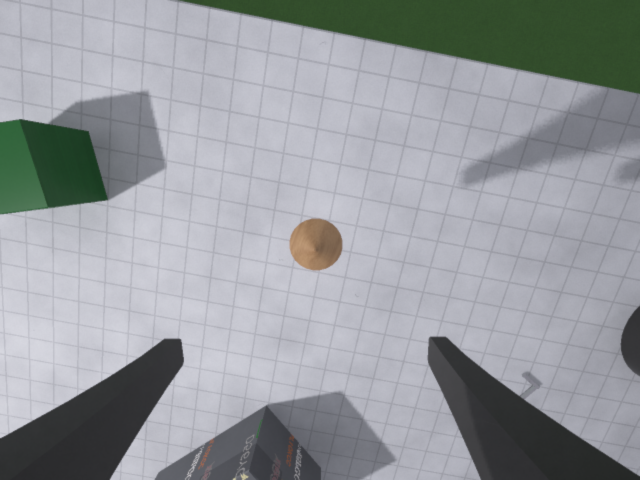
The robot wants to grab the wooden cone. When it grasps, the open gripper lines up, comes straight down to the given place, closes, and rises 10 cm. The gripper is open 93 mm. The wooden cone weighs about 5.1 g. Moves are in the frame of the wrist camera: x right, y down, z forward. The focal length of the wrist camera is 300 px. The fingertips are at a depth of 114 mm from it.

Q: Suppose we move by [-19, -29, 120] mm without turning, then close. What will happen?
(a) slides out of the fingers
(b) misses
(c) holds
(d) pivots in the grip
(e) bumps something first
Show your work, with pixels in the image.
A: Open fingertips: [228, 257] and [348, 255]
Their height above the table: 11 mm
Way in: clear.
The fingers overlap it by 6 mm from their tips.
They meet a corner or a slope.
That's too steep for friction to hold.
Answer: a

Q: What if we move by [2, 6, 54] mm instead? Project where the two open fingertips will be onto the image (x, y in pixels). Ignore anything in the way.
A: [229, 326] and [396, 324]

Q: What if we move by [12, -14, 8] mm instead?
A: [221, 308] and [451, 305]
